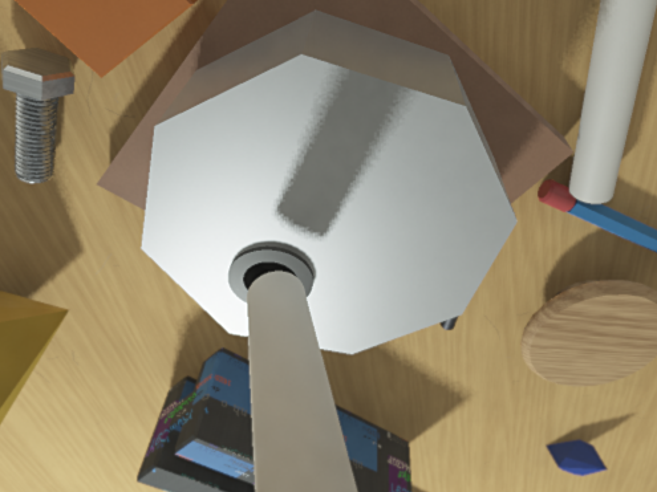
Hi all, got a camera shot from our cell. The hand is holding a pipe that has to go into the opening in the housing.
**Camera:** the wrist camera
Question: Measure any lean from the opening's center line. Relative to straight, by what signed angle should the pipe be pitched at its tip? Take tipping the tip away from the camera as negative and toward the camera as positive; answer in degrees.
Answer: +19.8°
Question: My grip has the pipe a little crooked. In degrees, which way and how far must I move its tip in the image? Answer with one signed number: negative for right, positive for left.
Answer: -9.6°
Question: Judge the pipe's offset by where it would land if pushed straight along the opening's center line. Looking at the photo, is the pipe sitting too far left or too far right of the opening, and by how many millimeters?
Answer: Too far right, 2.2 mm
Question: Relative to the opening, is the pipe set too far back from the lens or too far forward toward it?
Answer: Too far forward toward the lens, 4.1 mm.
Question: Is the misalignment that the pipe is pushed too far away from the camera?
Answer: No
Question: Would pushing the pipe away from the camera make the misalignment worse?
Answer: No
